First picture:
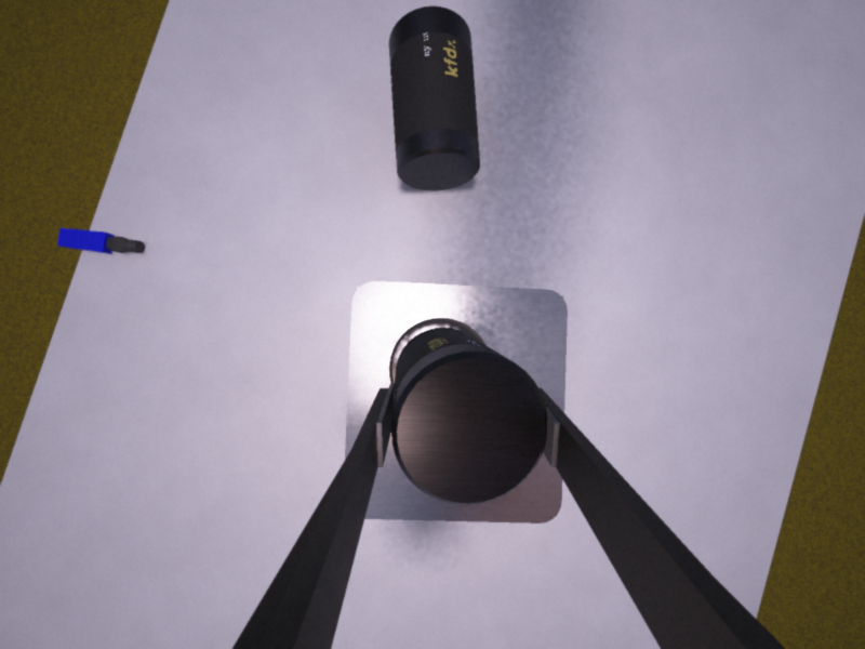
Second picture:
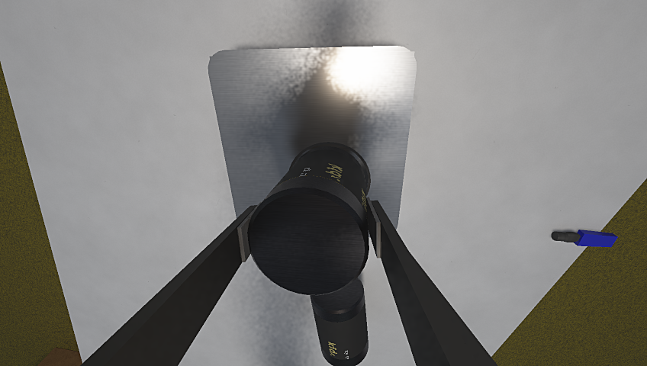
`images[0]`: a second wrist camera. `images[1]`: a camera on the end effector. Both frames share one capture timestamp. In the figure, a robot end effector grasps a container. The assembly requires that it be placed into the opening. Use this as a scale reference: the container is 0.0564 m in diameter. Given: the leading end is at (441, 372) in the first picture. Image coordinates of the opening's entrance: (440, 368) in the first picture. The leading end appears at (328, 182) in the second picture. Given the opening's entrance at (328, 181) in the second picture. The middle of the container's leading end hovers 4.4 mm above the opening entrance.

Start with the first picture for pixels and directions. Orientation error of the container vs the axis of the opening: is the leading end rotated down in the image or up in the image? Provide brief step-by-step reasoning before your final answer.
Leading end at (441, 372)
50 mm back along its center line: (454, 397)
If it were straight, that would be at (447, 384)
The difference has a component of 13.2 px down in the image
At about 2.16 px/mm, that's 13.2 / 2.16 = 6.1 mm
Its tail end leans asin(6.1 / 50) = 7° that way, so its leading end points up in the image
Answer: up

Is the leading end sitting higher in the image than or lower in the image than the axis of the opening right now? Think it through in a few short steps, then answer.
Leading end at (441, 372), opening at (440, 368)
Gap along the axis ≈ 4.4 mm
Pushed straight in, it lands at (441, 371)
Its miss has a component of 3.0 px down in the image
Scale that way ≈ 1.6 px/mm
Offset = 3.0 / 1.6 = 1.9 mm
Answer: lower

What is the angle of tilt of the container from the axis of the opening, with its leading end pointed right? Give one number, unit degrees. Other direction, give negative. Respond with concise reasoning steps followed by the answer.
Leading end at (441, 372)
50 mm back along its center line: (454, 397)
If it were straight, that would be at (447, 384)
The difference has a component of 7.1 px right
At about 2.14 px/mm, that's 7.1 / 2.14 = 3.3 mm
Its tail end leans asin(3.3 / 50) = 4° that way, so its leading end points left
Answer: -4

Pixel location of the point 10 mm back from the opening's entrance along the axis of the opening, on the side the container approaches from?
(441, 370)

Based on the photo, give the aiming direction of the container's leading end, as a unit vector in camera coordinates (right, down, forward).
[-0.09, -0.10, 0.99]

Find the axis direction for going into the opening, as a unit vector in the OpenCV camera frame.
[-0.03, 0.03, 1.00]

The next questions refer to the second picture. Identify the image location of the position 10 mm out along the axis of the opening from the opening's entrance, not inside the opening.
(328, 187)

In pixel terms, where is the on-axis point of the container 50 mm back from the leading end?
(318, 209)

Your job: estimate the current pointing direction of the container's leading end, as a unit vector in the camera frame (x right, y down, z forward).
[0.13, -0.33, 0.94]

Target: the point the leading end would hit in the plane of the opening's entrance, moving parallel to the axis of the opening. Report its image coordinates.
(328, 179)

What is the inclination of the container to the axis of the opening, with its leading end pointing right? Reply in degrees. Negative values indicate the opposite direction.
5

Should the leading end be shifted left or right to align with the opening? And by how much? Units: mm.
right, 0.6 mm
